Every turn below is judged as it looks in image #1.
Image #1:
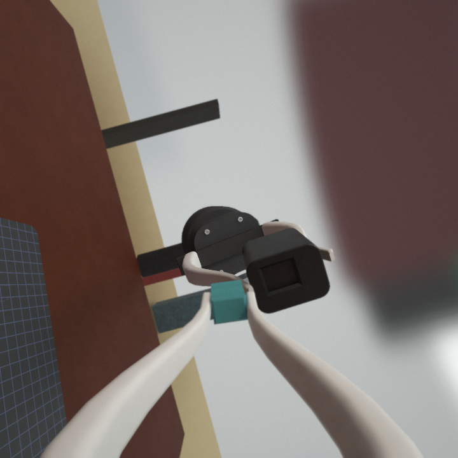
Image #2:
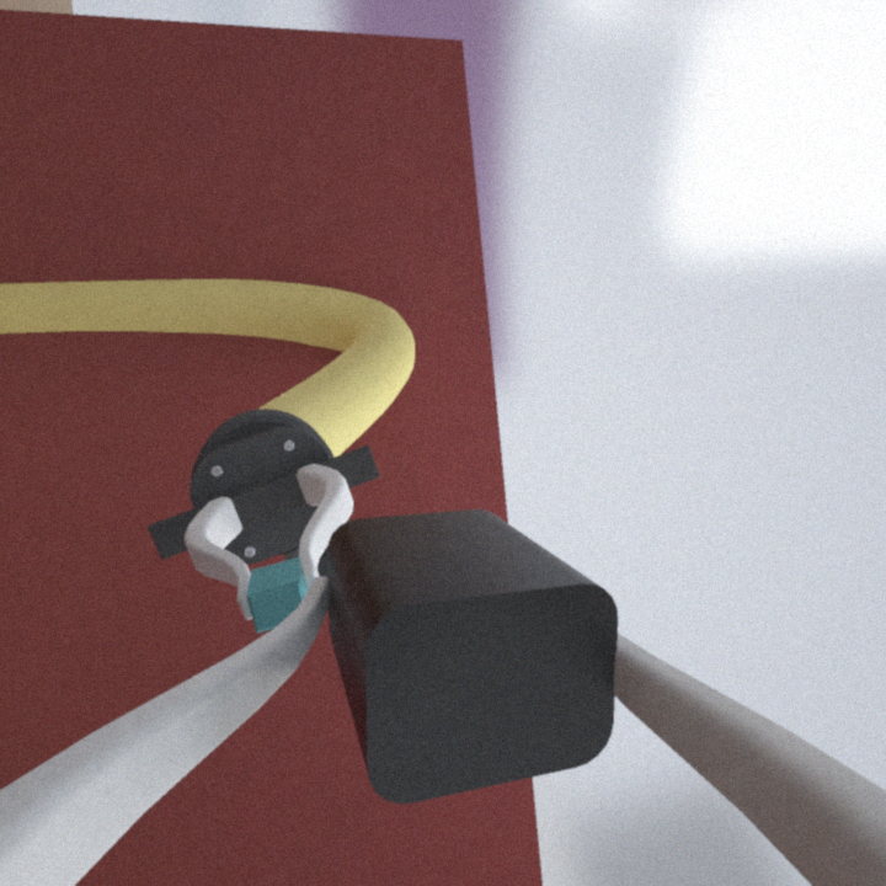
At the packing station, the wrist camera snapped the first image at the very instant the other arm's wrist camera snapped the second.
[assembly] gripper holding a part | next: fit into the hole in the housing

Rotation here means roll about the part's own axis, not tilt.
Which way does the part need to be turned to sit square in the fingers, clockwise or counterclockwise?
clockwise
